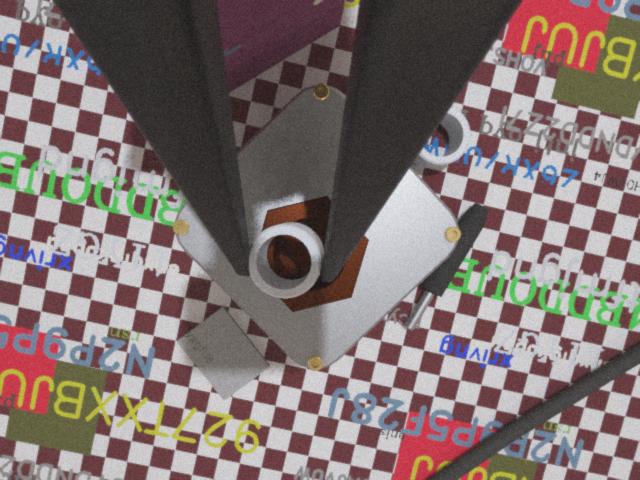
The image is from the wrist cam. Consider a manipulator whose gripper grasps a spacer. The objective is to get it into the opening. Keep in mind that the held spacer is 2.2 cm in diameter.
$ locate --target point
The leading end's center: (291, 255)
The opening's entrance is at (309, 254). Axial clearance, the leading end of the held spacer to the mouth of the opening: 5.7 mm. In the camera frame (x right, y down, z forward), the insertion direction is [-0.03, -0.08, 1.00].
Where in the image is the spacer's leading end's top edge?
(291, 222)
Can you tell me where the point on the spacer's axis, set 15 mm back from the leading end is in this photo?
(284, 261)
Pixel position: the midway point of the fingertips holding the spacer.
(286, 271)
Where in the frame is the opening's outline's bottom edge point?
(309, 290)
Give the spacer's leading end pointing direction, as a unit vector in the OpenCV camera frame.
[0.07, -0.08, 0.99]
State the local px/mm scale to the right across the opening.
2.9
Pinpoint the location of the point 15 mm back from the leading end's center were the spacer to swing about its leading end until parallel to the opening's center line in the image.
(289, 261)
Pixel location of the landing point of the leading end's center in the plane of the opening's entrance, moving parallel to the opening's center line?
(291, 253)
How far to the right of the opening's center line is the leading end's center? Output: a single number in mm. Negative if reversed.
-6
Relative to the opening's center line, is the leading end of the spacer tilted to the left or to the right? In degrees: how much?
Right, 6 degrees
